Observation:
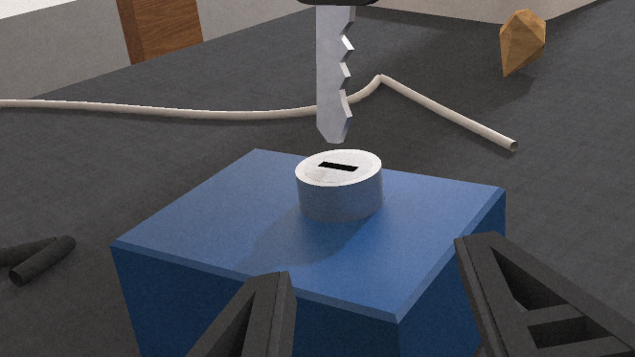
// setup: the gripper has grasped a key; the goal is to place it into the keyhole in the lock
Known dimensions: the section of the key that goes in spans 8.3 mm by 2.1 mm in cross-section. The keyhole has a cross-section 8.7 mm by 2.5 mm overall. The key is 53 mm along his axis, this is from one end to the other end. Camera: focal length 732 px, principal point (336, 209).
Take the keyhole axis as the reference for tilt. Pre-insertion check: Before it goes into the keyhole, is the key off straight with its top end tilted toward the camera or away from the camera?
Its top end is tilted 11.1° away from the camera.
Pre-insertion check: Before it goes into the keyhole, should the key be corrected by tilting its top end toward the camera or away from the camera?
Its top end should be tilted 11.1° toward the camera.
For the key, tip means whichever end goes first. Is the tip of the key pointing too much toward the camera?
Yes
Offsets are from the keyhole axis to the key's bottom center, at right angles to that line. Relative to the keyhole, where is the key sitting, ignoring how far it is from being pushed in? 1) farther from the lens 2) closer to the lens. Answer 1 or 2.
1
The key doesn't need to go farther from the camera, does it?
No, it doesn't.
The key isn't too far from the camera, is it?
Yes, it is.
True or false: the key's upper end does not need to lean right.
true
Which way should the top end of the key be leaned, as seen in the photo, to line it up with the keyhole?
Left
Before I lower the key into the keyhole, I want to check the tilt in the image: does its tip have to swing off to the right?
Yes
